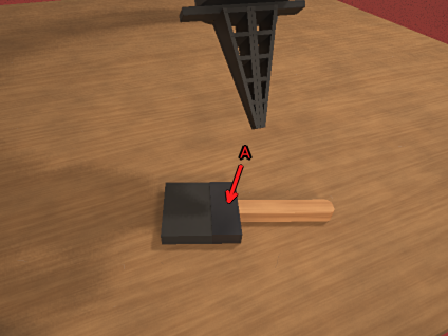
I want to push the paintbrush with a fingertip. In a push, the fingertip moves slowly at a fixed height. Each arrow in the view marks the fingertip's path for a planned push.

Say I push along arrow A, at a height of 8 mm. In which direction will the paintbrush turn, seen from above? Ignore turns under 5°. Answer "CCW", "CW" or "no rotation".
no rotation
